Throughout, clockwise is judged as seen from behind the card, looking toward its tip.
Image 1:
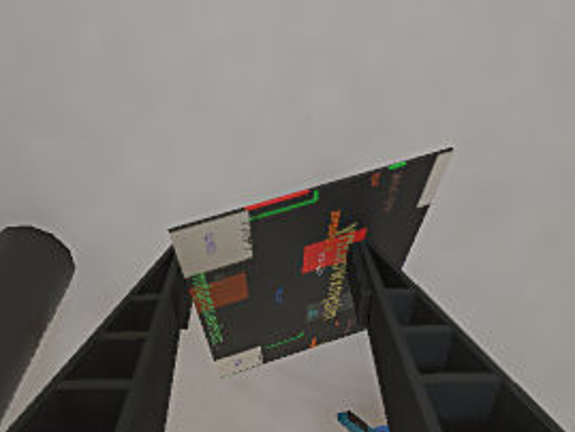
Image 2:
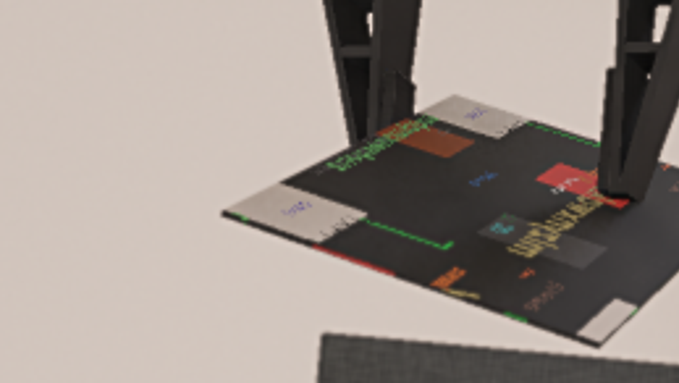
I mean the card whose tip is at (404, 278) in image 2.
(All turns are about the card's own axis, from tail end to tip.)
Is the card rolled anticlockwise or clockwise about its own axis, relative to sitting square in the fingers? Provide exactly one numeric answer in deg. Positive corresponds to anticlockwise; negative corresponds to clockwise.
18
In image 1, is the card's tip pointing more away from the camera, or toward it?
Away
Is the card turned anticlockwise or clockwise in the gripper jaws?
Anticlockwise
